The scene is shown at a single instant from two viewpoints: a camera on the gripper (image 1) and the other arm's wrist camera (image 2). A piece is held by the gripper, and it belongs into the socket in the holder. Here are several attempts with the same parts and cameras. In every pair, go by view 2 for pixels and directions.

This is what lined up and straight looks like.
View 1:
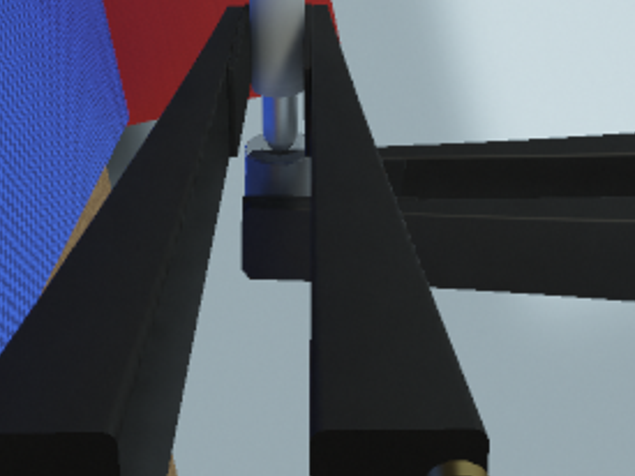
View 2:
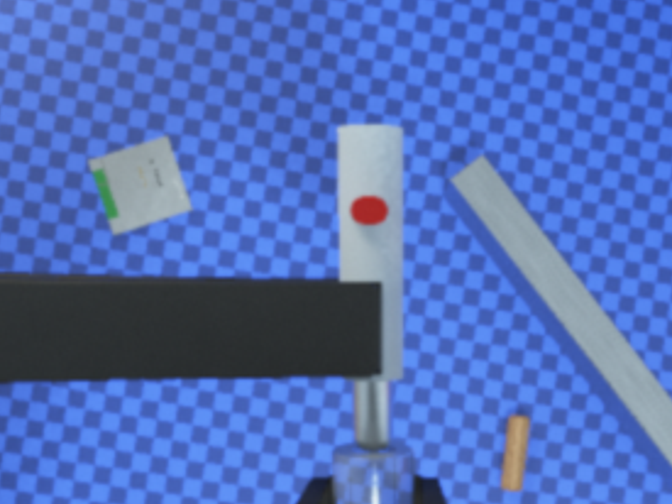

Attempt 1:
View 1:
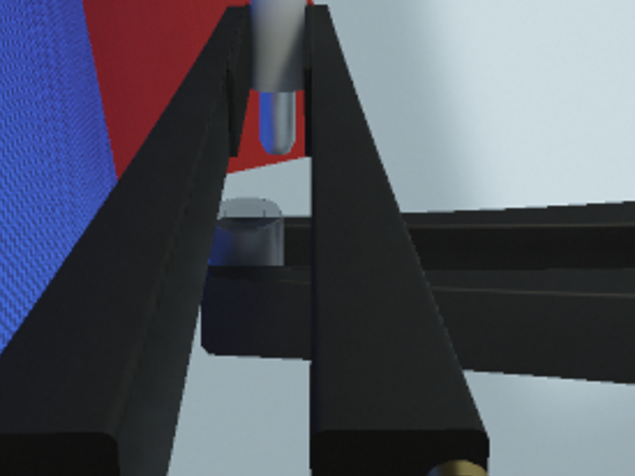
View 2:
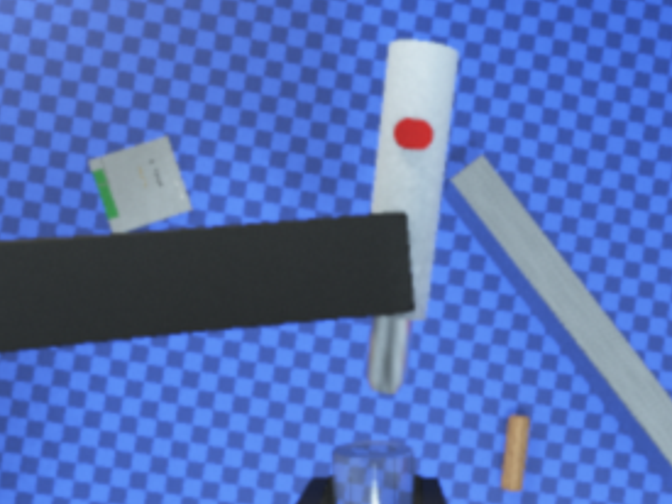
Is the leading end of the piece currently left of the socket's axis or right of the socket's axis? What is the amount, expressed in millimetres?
2 mm right
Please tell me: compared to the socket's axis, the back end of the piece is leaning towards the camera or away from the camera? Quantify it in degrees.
1 degree towards

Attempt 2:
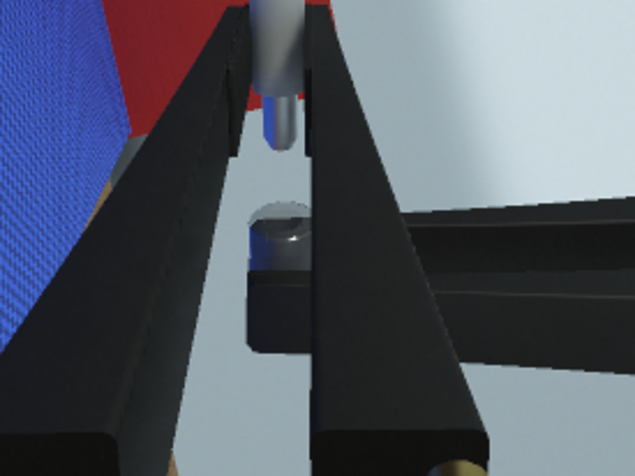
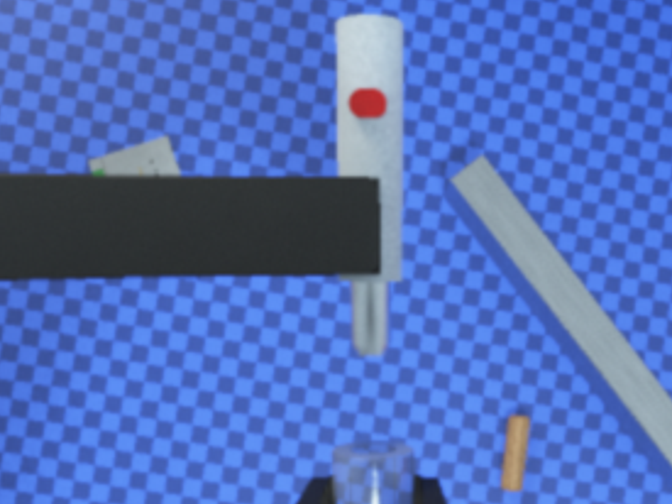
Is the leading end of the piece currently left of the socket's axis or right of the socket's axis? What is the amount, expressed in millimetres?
0 mm
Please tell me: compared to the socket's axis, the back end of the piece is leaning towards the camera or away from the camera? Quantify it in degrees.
0 degrees

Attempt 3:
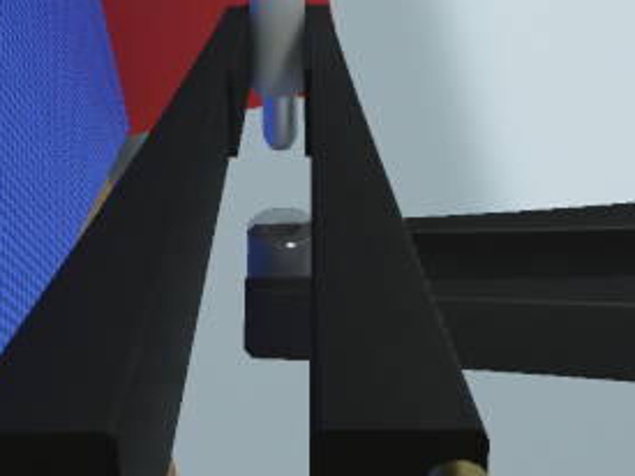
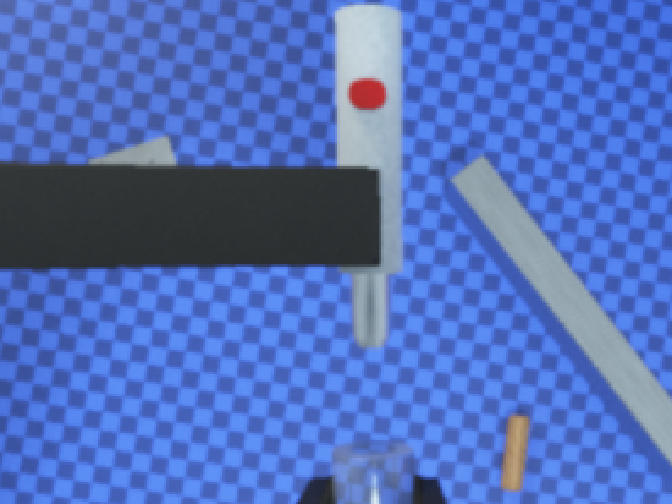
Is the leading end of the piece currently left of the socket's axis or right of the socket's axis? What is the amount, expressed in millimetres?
0 mm
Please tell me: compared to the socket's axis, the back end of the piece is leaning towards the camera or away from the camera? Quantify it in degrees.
0 degrees

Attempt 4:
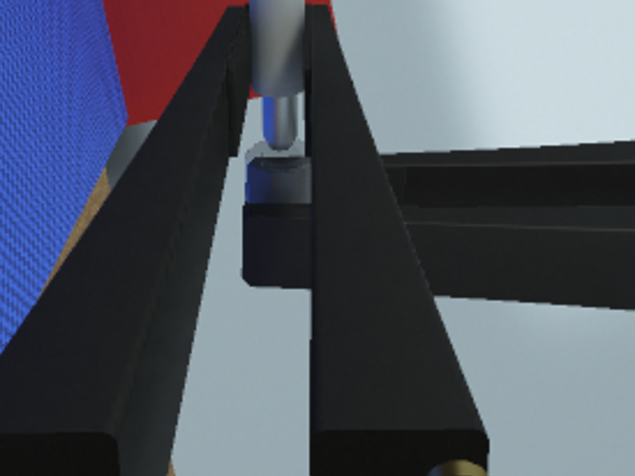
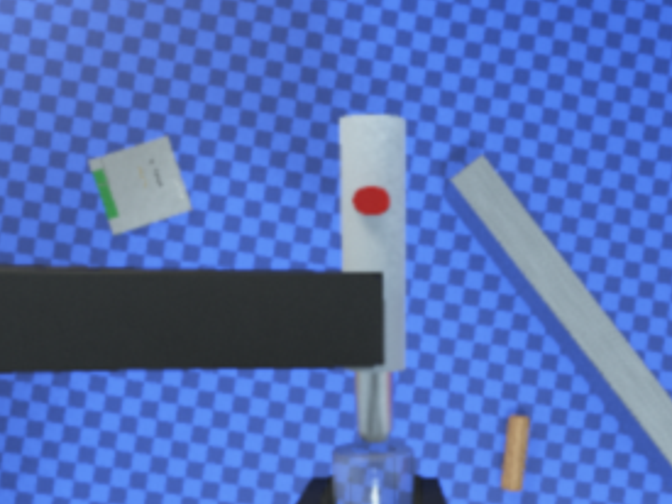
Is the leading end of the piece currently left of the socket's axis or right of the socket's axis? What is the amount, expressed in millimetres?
0 mm
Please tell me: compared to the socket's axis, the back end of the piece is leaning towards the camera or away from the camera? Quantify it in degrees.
0 degrees

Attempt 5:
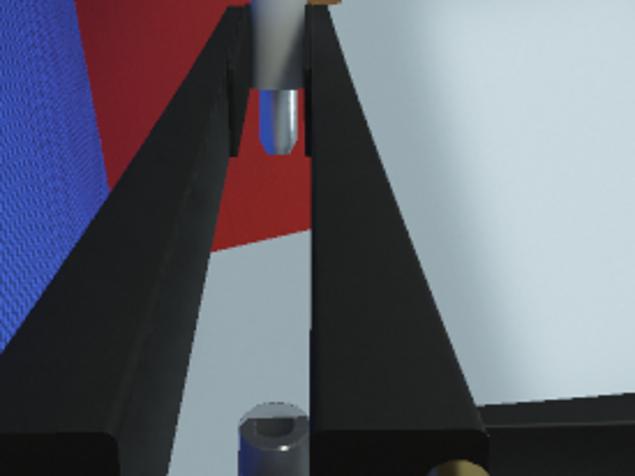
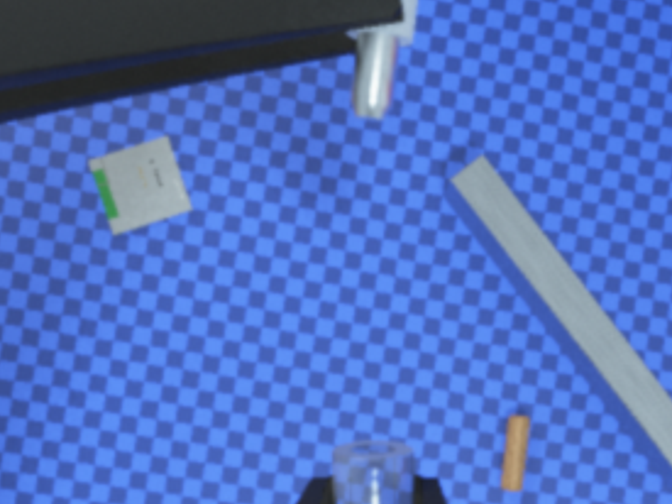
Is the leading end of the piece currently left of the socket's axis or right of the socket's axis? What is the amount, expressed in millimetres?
0 mm
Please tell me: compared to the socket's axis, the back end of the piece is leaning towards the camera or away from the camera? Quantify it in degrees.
1 degree towards
